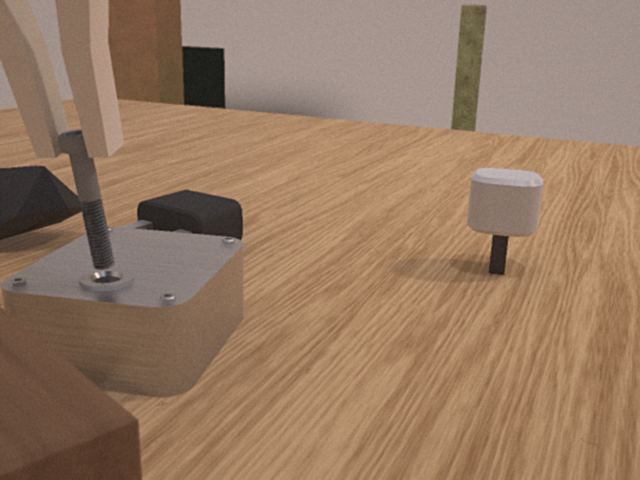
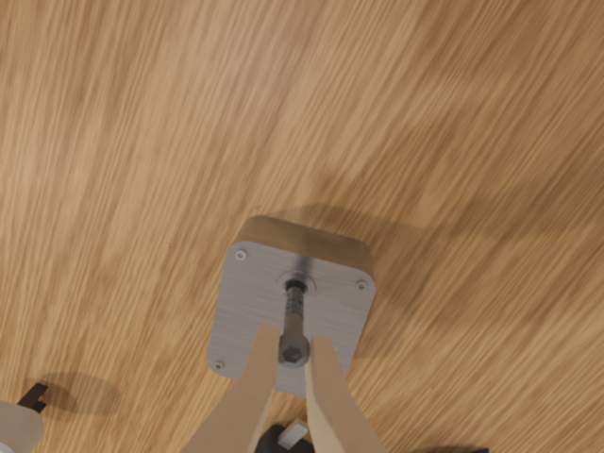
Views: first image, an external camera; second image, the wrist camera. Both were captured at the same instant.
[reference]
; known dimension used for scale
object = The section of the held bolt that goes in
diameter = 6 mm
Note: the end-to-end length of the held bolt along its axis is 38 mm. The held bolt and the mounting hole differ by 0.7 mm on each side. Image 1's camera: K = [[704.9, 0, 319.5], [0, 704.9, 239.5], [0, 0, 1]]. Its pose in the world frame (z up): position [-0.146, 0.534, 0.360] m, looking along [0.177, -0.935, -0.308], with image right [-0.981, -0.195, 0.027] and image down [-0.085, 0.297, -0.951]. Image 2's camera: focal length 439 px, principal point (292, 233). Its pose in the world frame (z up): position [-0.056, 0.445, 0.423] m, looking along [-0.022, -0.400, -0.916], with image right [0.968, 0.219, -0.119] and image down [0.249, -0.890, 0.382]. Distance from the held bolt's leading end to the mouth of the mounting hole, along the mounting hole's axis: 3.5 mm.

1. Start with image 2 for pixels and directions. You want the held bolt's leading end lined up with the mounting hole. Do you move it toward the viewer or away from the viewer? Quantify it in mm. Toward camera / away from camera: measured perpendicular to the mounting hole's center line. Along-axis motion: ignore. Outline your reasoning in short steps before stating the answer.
Image 2: tip at (294, 294), mounting hole at (295, 290)
Image 1: tip at (104, 265), mounting hole at (106, 276)
Let g be the gap along the axis, d the offset away from image 2's camera, and s the offset to the right in image 2
s ≈ 0.2 mm
In image 2 it looks 1.5 mm out along the axis: 0.51 g + 0.86 d = 1.5
In image 1 it looks 3.2 mm out along the axis: 0.94 g + 0.31 d + 0.16 s = 3.2
Solving: g = 3.5 mm, d = -0.3 mm
Answer: 0.3 mm away
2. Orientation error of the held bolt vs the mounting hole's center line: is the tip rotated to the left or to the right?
Left
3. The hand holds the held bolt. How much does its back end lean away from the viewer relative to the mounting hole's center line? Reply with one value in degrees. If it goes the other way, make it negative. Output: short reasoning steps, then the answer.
Tip at (294, 294)
30 mm back along its center line: (293, 340)
If it were straight, that would be at (282, 348)
The difference has a component of 10.0 px toward the viewer
At about 2.9 px/mm, that's 10.0 / 2.9 = 3.4 mm
Its back end leans asin(3.4 / 30) = 7° that way, so its tip points away from the viewer
Answer: -7
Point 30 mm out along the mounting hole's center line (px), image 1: (98, 170)
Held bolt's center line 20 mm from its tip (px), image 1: (89, 197)
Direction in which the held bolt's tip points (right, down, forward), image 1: [0.07, 0.91, 0.40]
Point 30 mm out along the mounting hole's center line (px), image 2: (283, 341)
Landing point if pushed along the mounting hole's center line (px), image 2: (295, 289)
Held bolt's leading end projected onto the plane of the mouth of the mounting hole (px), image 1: (105, 277)
